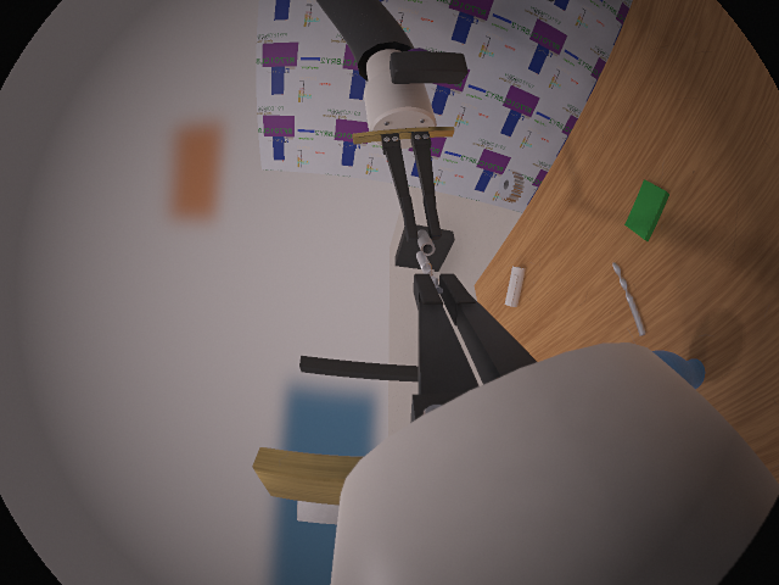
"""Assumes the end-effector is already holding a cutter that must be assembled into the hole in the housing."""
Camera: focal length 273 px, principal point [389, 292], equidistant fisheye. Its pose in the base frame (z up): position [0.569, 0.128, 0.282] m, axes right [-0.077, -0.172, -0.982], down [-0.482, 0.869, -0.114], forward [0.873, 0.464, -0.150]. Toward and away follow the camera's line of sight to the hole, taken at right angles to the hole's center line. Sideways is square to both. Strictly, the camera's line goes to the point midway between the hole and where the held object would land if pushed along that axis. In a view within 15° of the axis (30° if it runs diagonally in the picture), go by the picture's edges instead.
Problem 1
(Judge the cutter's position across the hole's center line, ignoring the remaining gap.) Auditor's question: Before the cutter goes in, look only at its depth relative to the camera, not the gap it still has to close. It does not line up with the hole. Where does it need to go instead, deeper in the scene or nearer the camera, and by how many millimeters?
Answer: Nearer the camera, 1.8 mm
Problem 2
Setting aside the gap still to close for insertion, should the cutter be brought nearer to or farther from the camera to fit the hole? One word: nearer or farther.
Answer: nearer
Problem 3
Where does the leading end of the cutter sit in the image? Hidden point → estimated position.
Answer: [420, 255]
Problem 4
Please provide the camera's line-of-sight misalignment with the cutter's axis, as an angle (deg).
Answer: 15.0°
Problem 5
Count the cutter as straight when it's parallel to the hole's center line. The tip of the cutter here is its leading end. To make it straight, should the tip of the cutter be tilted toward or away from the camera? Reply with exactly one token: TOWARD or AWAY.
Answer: TOWARD
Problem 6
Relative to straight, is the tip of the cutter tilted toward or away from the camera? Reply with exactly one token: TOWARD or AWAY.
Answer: AWAY
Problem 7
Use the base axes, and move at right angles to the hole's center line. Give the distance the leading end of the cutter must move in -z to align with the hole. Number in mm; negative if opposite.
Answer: 5.1
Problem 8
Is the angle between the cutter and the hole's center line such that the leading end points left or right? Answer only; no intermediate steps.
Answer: Left
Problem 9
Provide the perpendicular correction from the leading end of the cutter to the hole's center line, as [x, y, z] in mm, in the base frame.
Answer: [-0.3, -5.4, -5.1]
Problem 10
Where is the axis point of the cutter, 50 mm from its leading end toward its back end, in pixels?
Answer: [430, 274]
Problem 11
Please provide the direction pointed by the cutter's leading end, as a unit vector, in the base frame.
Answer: [0.99, 0.12, -0.09]
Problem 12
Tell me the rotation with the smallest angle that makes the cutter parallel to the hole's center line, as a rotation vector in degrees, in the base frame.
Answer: [0, -2, -7]
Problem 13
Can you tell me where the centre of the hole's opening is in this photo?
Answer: [427, 249]
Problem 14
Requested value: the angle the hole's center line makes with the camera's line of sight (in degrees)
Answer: 21.0°
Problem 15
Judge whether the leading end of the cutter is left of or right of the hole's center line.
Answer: Left
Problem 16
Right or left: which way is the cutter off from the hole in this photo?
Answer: It's off to the left.
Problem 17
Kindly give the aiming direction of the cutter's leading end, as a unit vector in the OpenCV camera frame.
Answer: [-0.01, -0.36, 0.93]
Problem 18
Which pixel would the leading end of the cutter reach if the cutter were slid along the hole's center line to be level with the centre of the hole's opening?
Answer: [420, 254]
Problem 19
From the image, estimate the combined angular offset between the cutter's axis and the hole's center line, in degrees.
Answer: 7.1°
